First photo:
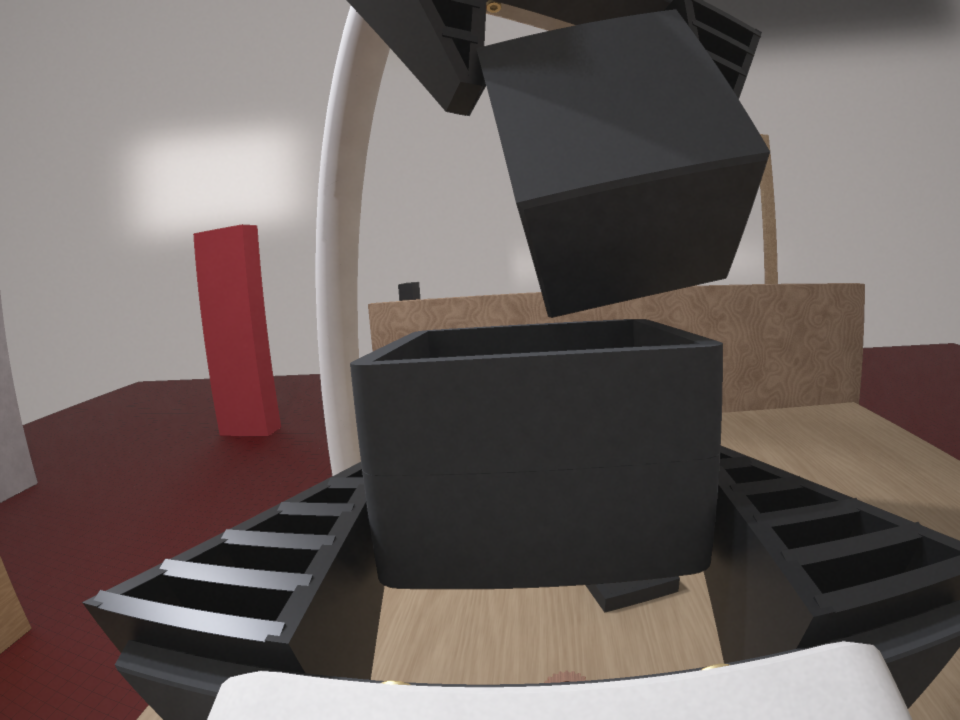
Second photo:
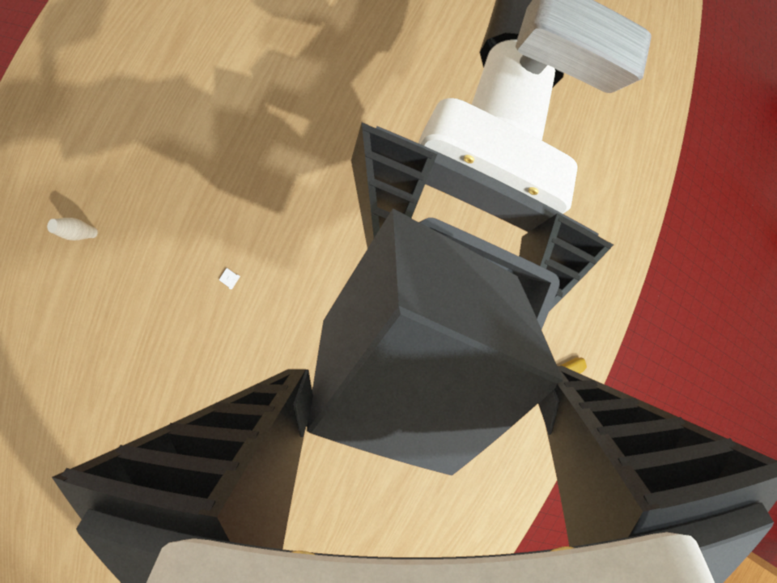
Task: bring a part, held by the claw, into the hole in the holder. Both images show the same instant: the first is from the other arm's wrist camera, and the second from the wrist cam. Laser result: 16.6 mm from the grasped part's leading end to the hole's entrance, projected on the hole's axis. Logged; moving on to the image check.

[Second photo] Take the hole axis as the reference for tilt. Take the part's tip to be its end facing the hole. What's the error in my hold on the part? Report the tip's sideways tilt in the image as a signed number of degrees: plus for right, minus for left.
4°

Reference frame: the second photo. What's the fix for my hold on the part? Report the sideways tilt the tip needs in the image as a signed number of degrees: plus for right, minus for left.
-4°

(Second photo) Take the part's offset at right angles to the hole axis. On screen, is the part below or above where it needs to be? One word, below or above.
above

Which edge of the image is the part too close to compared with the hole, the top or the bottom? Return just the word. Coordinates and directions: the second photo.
top

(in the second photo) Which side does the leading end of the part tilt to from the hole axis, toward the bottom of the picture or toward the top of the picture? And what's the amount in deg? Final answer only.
Up, 30°

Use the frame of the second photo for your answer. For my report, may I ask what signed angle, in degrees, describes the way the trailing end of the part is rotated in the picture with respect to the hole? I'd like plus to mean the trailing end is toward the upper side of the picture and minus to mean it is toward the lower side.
-30°

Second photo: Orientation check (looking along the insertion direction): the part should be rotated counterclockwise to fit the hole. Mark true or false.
True

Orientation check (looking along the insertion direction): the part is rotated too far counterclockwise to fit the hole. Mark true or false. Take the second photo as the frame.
False

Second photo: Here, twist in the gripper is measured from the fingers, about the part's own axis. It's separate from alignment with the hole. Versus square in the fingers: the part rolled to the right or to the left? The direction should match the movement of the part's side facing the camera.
Right
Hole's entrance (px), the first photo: (533, 335)
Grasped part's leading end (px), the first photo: (646, 249)
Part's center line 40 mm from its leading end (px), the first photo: (594, 116)
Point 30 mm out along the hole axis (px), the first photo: (524, 189)
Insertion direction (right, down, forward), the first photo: [0.06, 0.99, 0.14]
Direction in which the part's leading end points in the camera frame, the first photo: [0.15, 0.92, -0.38]
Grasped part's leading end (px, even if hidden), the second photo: (418, 297)
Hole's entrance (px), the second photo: (467, 321)
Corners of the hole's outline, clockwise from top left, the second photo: (430, 227), (551, 282), (498, 406), (374, 361)
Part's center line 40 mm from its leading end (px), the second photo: (429, 389)
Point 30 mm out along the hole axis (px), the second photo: (494, 335)
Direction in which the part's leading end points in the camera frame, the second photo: [-0.02, -0.57, 0.82]
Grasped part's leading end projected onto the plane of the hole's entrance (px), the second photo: (410, 292)
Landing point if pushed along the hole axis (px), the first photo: (649, 330)
